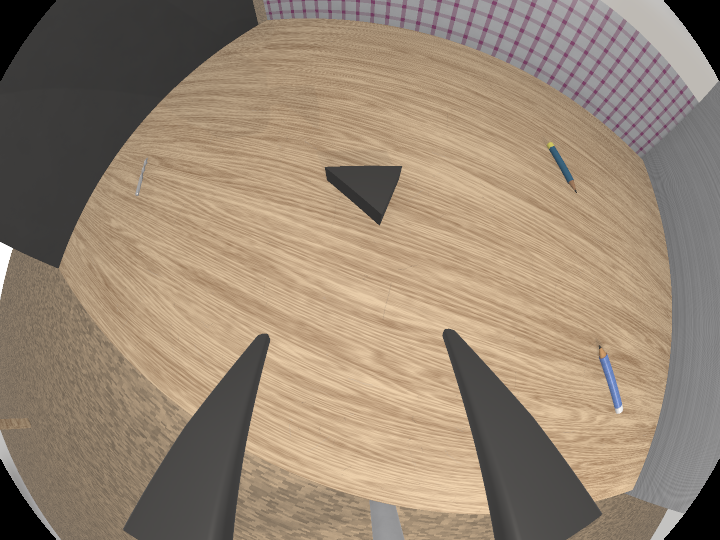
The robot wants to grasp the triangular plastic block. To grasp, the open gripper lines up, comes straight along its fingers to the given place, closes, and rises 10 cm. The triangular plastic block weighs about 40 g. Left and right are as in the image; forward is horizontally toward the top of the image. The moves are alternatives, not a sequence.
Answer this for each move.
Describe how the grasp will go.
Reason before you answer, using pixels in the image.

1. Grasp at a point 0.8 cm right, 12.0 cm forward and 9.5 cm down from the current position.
Open fingertips: (329, 196) and (402, 195)
Their height above the table: 2.6 cm
Way in: clear.
Between the pads: nothing. They close 0.3 cm to the side of it.
Answer: The fingers miss it, and close on air.

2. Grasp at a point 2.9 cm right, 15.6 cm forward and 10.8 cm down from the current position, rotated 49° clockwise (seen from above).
Open fingertips: (363, 154) and (410, 193)
Their height above the table: 1.3 cm
Way in: clear.
The fingers overlap it by 1.7 cm from their tips.
They meet a corner or a slope.
That's too steep for friction to hold.
Answer: It slips out of the fingers as they lift.
